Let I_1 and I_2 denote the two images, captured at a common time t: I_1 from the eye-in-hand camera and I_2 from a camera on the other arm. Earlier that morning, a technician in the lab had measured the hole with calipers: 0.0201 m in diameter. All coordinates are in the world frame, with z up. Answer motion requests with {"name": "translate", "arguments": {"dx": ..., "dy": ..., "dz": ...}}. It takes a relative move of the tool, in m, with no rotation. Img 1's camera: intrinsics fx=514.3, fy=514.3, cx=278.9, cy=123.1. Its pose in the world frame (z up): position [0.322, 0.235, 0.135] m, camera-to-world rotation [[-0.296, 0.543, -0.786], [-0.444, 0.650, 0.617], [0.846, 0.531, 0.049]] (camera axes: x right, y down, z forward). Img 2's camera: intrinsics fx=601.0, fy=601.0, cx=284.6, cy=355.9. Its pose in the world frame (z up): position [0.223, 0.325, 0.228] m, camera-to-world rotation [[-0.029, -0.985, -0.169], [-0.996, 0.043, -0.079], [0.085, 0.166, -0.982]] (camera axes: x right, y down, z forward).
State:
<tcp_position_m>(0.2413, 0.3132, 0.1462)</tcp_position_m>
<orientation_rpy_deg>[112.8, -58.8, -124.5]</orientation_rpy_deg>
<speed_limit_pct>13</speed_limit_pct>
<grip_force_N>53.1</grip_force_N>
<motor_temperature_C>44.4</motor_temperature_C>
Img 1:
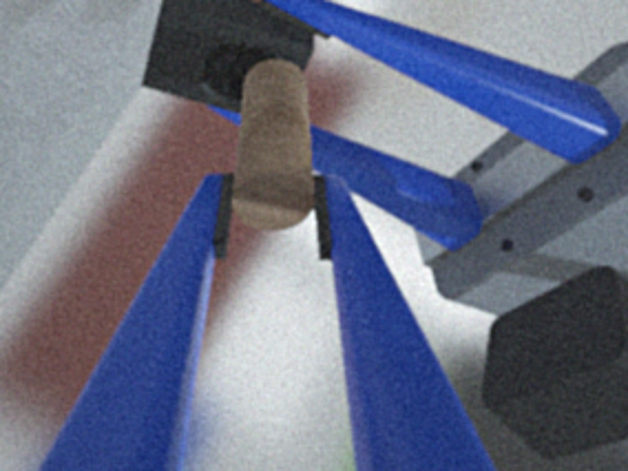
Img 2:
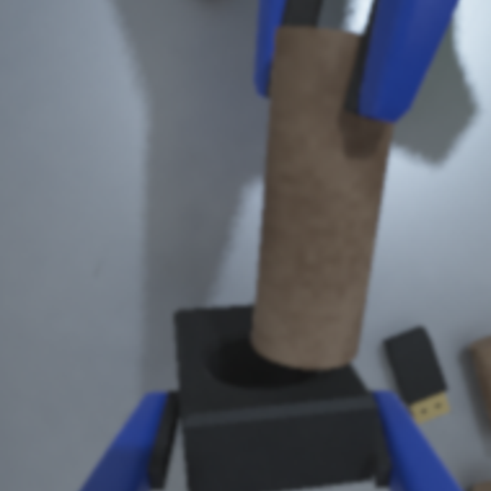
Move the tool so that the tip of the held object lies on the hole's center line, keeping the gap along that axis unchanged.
{"name": "translate", "arguments": {"dx": 0.0029, "dy": 0.0061, "dz": -0.0086}}
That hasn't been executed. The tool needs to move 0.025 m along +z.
{"name": "translate", "arguments": {"dx": 0.0000, "dy": 0.0000, "dz": 0.0250}}
